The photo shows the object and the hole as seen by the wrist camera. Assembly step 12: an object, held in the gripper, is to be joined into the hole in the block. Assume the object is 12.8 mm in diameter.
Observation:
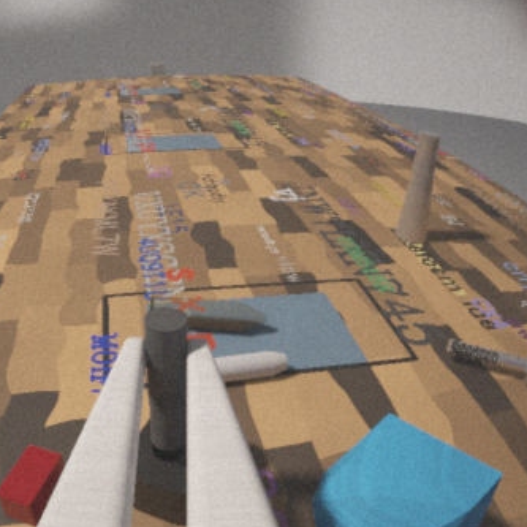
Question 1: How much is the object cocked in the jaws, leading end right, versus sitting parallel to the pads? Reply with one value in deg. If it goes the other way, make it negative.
0
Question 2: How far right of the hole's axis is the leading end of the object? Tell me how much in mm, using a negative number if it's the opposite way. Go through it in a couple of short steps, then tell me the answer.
Leading end at (169, 437), hole at (172, 446)
Gap along the axis ≈ 8.3 mm
Pushed straight in, it lands at (169, 452)
Its miss has a component of 2.7 px left
Scale that way ≈ 2.69 px/mm
Offset = 2.7 / 2.69 = 1.0 mm
Final answer: -1.0
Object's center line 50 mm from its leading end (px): (165, 322)
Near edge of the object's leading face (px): (169, 450)
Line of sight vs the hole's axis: 41 degrees
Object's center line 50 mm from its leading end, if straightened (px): (165, 322)
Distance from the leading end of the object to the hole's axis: 3.0 mm
